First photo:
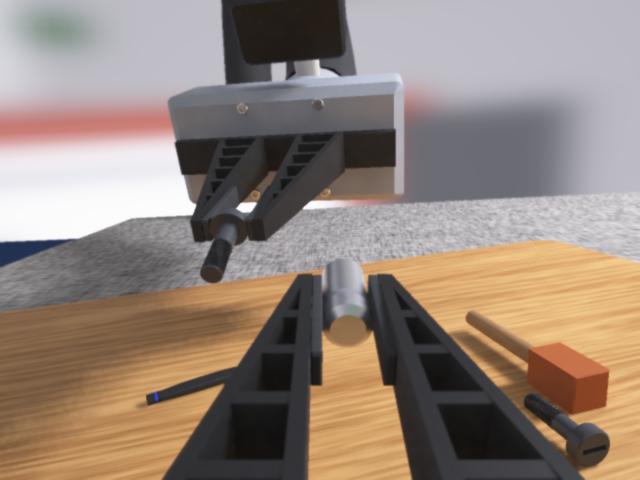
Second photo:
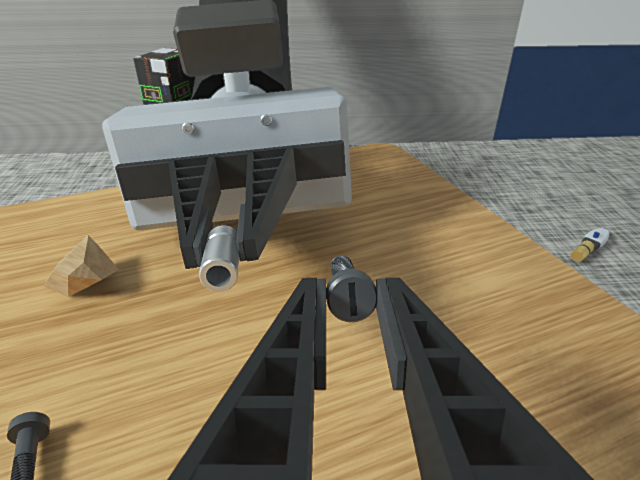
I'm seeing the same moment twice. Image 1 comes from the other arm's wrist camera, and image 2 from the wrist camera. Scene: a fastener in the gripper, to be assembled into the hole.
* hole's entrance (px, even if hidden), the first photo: (342,276)
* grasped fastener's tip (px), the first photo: (210,274)
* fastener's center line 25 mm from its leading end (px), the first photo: (231,223)
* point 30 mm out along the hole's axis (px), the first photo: (338,233)
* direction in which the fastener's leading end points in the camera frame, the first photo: [-0.05, 0.55, -0.83]
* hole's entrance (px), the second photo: (218,276)
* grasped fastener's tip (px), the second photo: (341,265)
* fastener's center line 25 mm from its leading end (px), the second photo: (352,299)
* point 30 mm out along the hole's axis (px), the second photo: (206,347)
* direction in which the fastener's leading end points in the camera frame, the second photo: [-0.05, -0.24, 0.97]
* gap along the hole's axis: 2 mm
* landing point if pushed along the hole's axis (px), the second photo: (340,262)
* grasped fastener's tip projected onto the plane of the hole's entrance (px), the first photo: (209,278)
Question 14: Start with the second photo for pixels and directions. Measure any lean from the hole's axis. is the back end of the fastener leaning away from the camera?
no
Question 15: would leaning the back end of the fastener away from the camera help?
yes
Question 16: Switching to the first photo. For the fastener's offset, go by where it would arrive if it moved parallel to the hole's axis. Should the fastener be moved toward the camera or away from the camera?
toward the camera
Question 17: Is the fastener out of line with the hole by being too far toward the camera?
No
